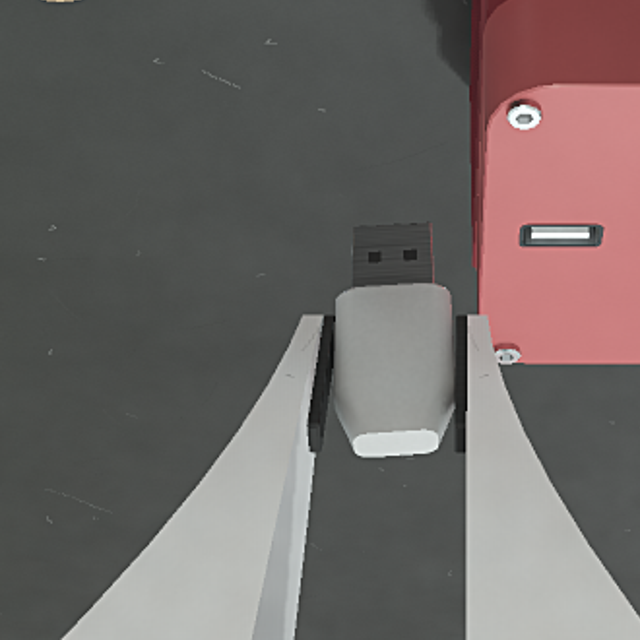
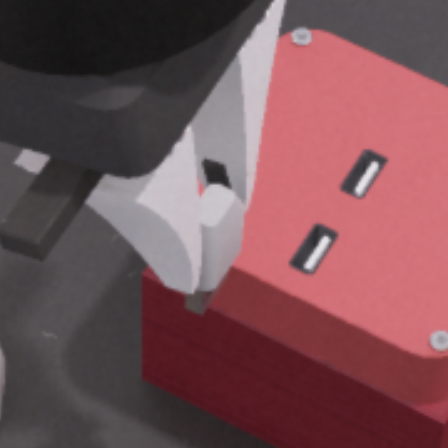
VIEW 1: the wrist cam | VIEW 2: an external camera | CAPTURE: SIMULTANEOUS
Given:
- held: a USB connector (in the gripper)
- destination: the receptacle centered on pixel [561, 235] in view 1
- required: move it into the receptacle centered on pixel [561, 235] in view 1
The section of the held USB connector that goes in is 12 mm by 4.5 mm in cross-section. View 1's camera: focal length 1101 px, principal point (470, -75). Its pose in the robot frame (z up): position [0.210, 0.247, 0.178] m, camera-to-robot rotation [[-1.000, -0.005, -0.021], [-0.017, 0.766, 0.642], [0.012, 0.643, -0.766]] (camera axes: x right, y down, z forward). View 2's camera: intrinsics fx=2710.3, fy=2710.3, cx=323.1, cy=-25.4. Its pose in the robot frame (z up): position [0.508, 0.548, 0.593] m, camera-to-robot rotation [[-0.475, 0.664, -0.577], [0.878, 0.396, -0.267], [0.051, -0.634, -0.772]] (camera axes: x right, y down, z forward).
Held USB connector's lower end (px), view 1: (392, 232)
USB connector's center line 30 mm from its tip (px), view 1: (395, 424)
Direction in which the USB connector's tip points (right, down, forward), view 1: [-0.07, -0.64, 0.76]
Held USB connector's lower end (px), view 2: (206, 293)
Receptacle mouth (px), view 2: (313, 249)
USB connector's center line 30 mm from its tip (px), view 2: (212, 211)
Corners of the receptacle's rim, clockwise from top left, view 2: (317, 224), (336, 234), (310, 273), (291, 264)
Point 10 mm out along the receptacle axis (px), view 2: (316, 224)
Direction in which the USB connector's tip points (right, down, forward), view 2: [-0.08, 0.67, 0.74]
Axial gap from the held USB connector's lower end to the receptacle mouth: 8.2 mm
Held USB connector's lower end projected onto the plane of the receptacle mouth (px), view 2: (205, 312)
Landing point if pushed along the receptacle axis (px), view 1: (394, 188)
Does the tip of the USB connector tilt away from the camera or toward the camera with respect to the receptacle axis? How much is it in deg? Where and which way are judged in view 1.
Toward, 0.1°
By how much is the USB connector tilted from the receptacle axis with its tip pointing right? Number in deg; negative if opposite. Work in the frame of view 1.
-3.2
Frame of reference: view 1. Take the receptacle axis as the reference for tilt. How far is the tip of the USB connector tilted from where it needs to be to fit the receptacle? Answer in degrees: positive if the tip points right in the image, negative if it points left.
-3.2°
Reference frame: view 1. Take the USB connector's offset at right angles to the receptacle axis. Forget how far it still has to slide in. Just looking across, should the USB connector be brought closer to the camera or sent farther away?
farther away
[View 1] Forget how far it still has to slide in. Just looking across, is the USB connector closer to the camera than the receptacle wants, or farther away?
closer
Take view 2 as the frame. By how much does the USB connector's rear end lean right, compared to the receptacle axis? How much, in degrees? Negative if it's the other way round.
1.4
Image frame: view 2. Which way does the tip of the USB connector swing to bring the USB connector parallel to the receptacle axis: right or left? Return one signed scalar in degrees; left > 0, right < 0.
-1.4
